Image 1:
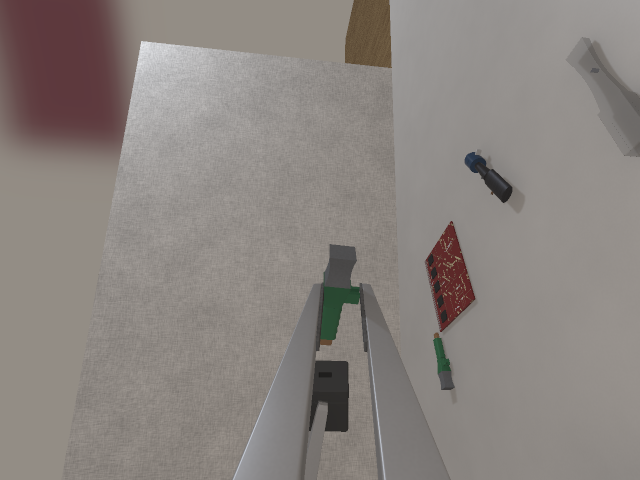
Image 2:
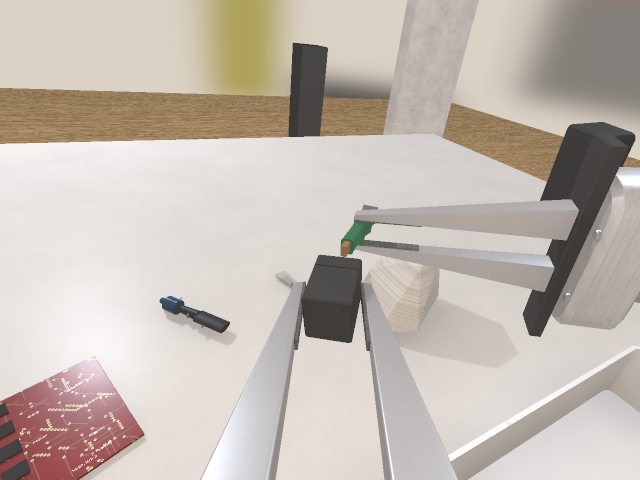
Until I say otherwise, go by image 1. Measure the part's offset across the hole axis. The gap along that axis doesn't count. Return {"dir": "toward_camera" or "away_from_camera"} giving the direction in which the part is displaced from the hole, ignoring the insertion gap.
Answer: {"dir": "away_from_camera"}
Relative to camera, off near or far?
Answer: Far
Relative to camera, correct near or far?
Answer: Near
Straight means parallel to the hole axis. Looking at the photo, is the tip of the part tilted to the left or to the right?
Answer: To the left.
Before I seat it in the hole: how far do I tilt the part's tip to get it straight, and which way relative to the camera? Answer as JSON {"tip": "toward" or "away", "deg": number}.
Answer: {"tip": "toward", "deg": 9}
